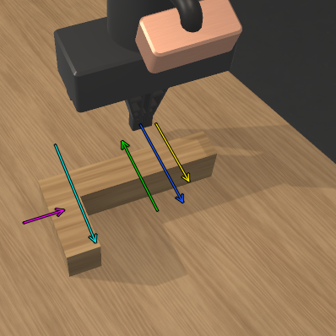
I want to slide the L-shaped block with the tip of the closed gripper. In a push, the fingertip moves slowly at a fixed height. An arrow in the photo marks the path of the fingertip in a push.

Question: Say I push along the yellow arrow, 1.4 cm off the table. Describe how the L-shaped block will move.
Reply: It slides, and turns clockwise by about 25° (seen from above).

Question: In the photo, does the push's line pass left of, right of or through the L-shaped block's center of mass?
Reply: Right of it

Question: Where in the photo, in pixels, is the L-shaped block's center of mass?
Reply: [115, 191]

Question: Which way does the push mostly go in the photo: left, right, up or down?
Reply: down
